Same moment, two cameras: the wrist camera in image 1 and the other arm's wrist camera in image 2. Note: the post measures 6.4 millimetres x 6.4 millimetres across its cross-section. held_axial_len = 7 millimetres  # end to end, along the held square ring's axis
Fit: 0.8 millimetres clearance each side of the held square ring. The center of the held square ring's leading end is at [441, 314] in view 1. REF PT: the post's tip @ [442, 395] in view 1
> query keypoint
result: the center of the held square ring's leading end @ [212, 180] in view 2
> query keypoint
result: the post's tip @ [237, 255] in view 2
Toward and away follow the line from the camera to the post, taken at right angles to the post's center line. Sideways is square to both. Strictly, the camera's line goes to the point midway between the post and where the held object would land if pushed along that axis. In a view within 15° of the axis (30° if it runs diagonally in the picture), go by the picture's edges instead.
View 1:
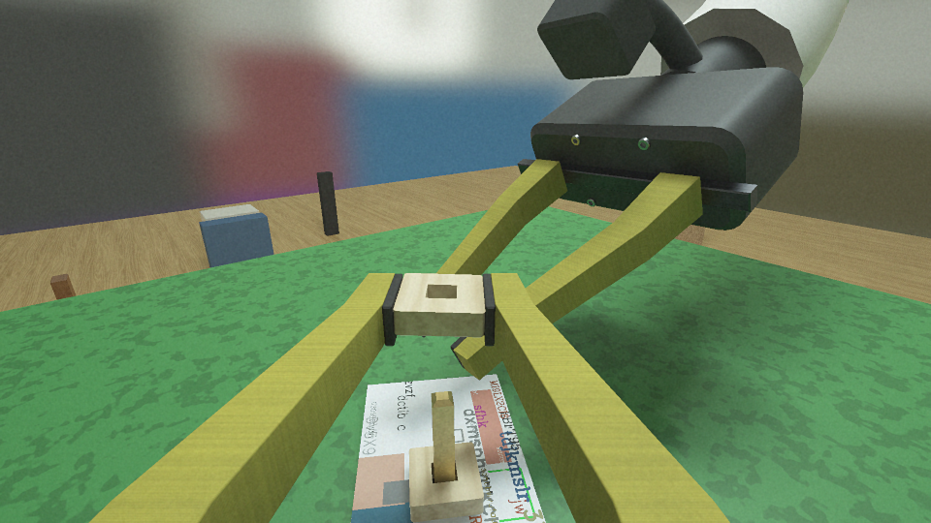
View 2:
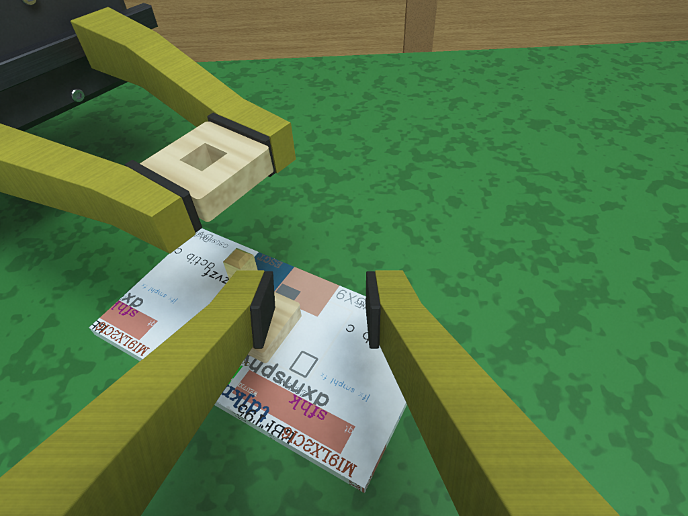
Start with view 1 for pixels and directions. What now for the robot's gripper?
Roll the held square ring 7.8 deg counterclockwise, as seen from its top. Then slide it straight on.
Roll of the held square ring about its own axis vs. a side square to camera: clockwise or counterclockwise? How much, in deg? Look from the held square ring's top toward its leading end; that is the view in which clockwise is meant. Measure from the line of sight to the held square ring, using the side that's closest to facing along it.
clockwise, 2.7 deg
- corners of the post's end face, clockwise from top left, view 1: [435, 392], [447, 391], [448, 399], [436, 400]
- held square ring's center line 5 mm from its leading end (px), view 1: [441, 298]
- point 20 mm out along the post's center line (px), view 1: [440, 338]
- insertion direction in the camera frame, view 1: [0.00, 0.93, 0.37]
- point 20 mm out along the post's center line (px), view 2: [221, 203]
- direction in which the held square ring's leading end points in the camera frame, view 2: [0.07, 0.66, 0.75]
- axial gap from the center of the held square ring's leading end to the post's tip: 27.7 mm
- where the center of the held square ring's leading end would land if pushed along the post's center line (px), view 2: [235, 255]
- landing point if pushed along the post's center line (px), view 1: [443, 396]
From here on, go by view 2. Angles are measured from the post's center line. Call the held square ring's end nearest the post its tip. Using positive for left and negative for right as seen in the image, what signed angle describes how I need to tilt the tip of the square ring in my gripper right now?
2.0°
